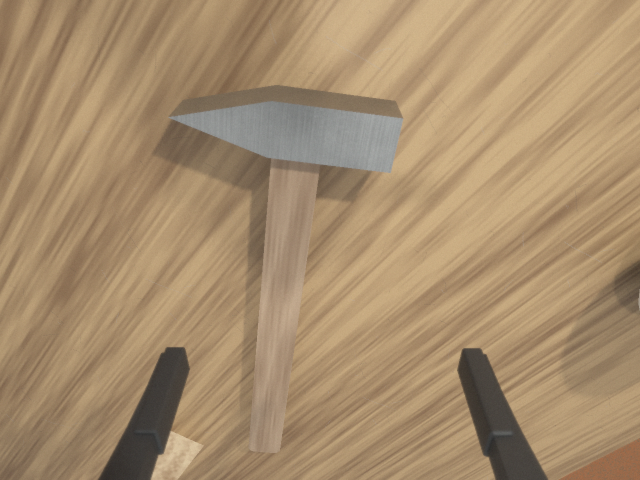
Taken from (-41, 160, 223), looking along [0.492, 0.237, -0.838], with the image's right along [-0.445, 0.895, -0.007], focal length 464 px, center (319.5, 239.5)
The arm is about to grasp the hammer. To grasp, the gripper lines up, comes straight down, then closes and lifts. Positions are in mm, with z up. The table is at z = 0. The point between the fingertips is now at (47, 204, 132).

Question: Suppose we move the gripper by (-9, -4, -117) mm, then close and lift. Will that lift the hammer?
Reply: Yes.
